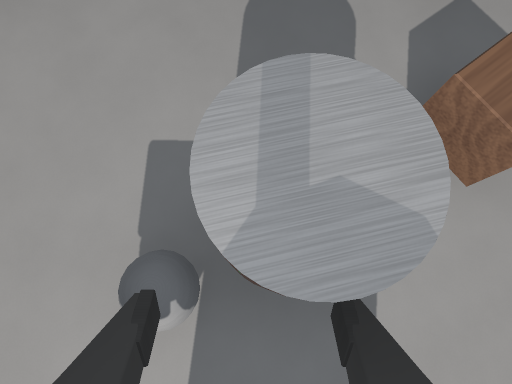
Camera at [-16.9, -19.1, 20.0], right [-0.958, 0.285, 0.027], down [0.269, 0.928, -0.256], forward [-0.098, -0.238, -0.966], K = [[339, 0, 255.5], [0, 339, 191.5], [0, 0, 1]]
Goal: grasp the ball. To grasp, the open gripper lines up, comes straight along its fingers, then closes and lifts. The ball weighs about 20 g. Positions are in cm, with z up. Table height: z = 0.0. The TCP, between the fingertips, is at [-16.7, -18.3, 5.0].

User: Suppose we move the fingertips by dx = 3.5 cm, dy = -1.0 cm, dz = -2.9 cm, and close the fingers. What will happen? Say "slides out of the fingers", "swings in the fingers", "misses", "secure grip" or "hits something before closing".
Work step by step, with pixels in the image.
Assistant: Open fingertips: [98, 300] and [246, 300]
Their height above the table: 2.0 cm
Way in: clear.
The fingers overlap it by 1.5 cm from their tips.
Width at the pads: 3.7 cm
Once gripped, the pads press on it about 15° from head-on.
Weight: about 20 g
Center of mass: [160, 289]
The pads can hold that.
Answer: secure grip

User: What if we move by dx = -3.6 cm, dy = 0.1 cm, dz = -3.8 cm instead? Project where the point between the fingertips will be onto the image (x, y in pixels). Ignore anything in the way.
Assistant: [310, 281]

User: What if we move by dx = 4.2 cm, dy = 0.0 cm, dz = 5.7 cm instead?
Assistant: [84, 367]
